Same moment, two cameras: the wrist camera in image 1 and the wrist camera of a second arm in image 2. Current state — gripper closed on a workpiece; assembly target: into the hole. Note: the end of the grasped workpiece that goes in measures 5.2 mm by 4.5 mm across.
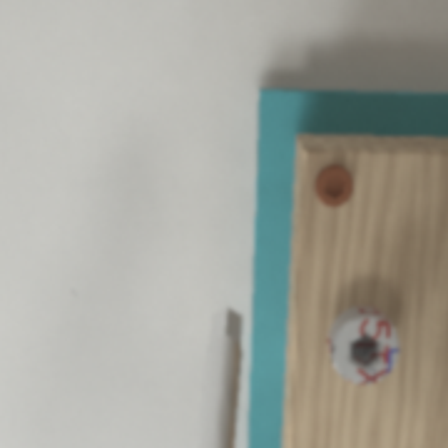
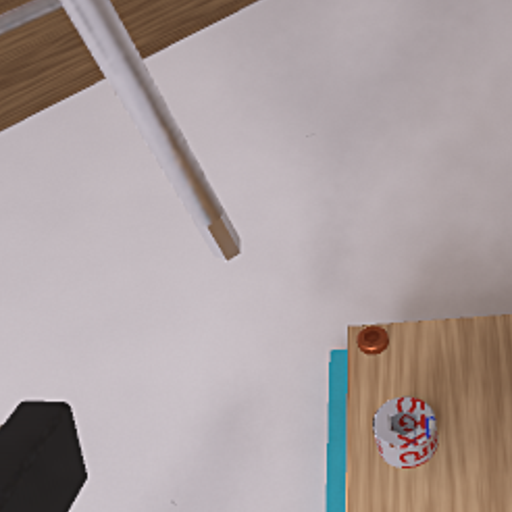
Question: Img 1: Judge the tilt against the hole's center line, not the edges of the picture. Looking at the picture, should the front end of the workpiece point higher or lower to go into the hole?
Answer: lower
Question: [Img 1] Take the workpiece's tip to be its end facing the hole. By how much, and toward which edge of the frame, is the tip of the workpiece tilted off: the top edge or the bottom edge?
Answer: 10° toward the top edge
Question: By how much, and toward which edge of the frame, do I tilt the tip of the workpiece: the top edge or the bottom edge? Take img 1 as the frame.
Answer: 10° toward the bottom edge
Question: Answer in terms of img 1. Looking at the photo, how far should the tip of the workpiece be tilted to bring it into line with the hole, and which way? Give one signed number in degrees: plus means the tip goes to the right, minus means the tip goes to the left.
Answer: -4°
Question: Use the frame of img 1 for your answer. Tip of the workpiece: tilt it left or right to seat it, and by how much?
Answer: Left by 4°
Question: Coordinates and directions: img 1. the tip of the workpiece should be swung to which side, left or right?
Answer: left
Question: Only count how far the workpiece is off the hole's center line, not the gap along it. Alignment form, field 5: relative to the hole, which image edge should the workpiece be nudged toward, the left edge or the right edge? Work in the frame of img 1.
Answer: Right edge
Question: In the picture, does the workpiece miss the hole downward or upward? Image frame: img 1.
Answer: It misses upward in the picture.
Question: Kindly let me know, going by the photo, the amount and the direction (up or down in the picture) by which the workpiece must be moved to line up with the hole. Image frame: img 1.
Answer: Down, 13.9 mm
